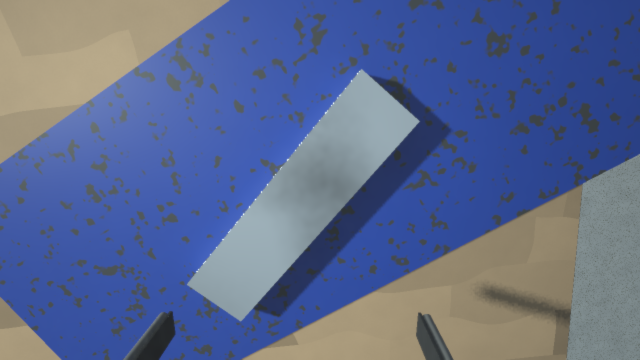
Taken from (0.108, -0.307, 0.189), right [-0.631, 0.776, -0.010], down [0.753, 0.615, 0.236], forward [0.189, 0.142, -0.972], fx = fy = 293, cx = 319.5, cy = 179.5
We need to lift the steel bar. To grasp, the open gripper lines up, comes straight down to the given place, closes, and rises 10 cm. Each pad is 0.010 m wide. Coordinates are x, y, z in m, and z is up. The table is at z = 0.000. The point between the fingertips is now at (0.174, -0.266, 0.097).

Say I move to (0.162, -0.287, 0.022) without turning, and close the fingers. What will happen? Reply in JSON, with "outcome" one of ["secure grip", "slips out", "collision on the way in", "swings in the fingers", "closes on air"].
{"outcome": "closes on air"}

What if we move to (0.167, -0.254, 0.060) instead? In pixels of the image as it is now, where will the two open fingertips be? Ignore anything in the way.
(239, 273) and (420, 274)

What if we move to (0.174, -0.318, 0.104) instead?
(26, 250) and (305, 251)

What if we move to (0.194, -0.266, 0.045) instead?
(200, 280) and (361, 281)

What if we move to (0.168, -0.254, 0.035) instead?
(250, 251) and (405, 252)

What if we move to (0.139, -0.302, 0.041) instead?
(205, 162) and (379, 163)

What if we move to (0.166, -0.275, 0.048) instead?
(214, 238) and (385, 238)

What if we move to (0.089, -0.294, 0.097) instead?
(249, 86) and (547, 86)
